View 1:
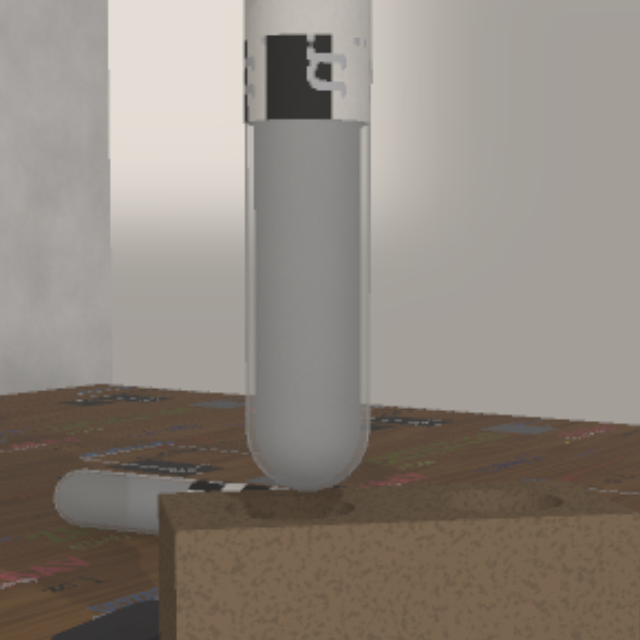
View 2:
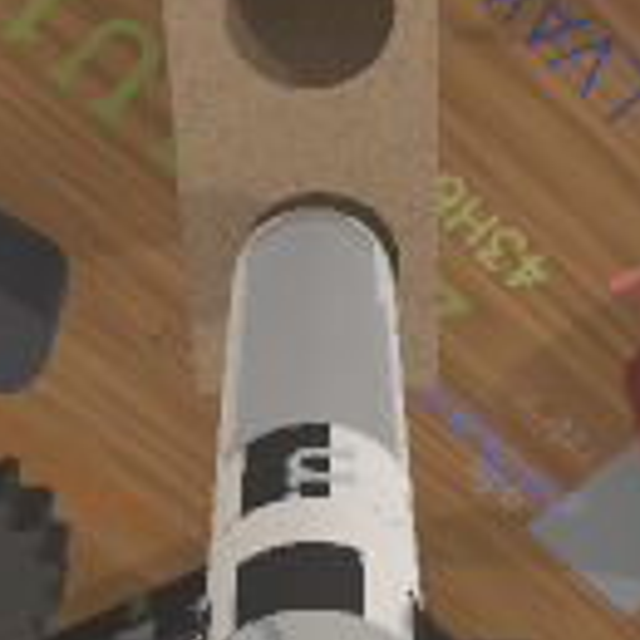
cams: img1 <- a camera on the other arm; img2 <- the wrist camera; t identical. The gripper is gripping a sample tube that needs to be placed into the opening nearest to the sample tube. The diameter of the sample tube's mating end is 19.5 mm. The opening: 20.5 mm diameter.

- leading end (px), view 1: (307, 489)
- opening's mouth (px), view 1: (289, 507)
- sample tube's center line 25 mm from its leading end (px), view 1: (307, 331)
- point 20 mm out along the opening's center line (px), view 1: (289, 381)
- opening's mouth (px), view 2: (320, 263)
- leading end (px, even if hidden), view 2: (312, 252)
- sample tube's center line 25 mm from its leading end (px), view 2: (312, 347)
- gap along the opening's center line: 3 mm
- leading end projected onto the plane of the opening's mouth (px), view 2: (312, 243)
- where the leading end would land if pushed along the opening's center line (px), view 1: (307, 506)
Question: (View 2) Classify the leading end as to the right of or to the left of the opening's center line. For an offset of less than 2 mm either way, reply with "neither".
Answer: neither
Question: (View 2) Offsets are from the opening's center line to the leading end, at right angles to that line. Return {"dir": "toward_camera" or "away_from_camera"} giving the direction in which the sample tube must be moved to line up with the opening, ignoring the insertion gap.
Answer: {"dir": "away_from_camera"}
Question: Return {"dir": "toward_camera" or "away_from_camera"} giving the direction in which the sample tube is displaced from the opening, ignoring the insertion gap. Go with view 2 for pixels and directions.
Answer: {"dir": "toward_camera"}
